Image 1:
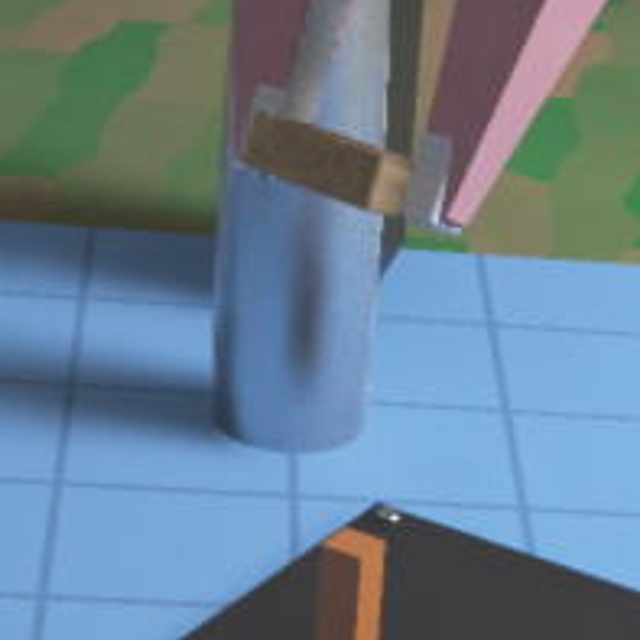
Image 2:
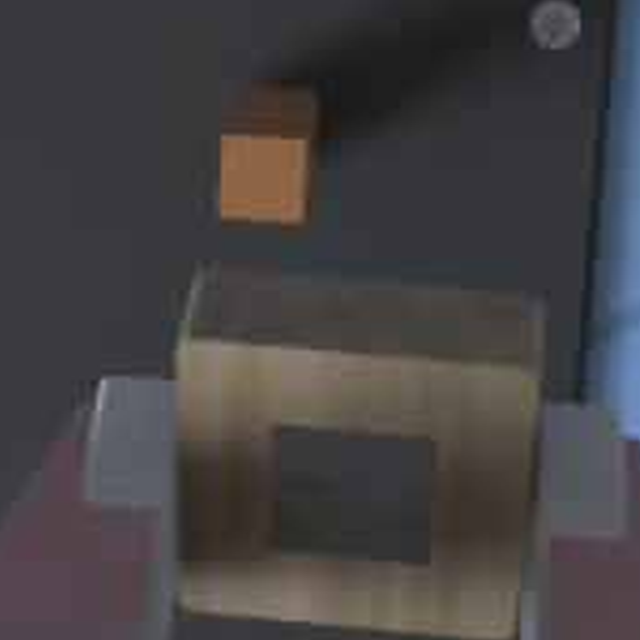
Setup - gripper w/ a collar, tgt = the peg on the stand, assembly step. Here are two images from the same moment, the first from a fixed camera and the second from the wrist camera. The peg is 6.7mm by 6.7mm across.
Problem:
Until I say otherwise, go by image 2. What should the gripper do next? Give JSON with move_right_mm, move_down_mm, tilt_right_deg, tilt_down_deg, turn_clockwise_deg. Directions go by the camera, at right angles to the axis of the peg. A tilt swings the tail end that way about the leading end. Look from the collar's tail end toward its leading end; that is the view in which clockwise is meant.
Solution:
{"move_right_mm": -8.9, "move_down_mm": -5.4, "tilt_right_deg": 4, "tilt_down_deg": -21, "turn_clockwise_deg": 0}
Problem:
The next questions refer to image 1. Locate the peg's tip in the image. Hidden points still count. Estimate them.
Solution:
[353, 542]
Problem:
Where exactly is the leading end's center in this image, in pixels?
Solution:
[336, 195]
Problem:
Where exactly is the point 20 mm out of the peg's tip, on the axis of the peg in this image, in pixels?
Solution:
[362, 416]
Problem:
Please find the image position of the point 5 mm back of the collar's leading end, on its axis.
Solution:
[347, 159]
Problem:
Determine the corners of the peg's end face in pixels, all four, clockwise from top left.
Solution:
[321, 544], [345, 527], [385, 541], [361, 558]
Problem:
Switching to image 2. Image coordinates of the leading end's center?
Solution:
[363, 417]
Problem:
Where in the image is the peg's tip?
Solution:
[262, 178]
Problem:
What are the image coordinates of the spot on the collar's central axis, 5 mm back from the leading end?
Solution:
[355, 468]
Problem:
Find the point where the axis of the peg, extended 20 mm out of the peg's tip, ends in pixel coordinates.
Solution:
[246, 231]
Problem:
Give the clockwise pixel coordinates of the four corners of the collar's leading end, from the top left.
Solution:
[196, 263], [546, 293], [518, 560], [196, 530]
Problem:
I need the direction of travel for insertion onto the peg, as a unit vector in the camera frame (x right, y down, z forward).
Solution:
[0.05, -0.27, 0.96]
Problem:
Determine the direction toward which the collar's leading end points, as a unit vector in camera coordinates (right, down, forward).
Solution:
[0.12, -0.60, 0.79]
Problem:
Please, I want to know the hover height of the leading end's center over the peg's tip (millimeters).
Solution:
48.7 mm
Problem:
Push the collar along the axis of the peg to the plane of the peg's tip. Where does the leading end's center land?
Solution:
[373, 246]
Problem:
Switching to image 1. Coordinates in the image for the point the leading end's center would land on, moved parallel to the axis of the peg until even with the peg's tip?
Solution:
[317, 512]
